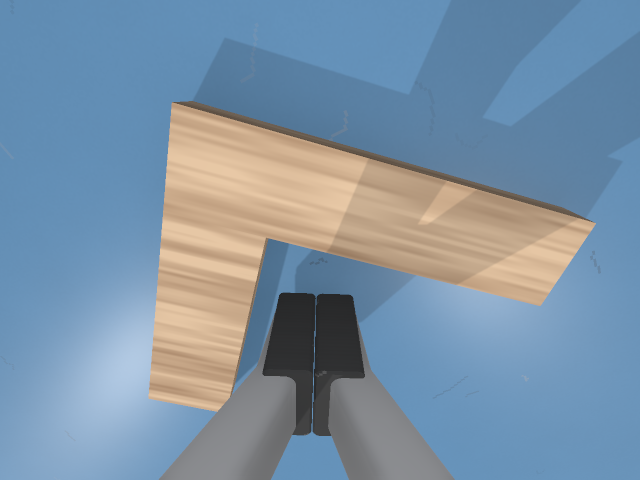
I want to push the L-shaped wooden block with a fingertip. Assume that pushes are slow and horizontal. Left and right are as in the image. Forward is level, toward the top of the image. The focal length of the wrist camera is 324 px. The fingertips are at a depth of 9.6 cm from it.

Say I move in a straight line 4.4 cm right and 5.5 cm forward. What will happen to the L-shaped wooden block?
It slides, and turns counterclockwise by about 25° (seen from above).

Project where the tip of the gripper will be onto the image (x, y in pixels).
[508, 124]

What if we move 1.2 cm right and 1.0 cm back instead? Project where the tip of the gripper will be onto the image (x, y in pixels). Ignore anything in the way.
[355, 346]

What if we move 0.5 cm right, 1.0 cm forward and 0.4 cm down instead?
[331, 285]

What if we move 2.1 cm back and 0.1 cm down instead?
[315, 371]
